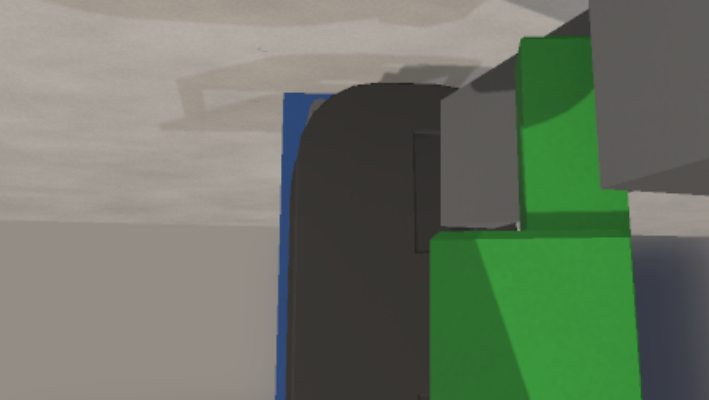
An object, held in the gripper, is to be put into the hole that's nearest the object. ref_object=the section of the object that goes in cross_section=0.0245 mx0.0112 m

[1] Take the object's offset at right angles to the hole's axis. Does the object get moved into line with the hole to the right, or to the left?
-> right
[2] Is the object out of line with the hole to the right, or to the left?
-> left
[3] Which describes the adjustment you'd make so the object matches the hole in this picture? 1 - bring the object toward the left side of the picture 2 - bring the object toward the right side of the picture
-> 2
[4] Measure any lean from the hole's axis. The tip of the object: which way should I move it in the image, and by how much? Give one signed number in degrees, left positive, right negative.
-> -11°
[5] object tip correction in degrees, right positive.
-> 11
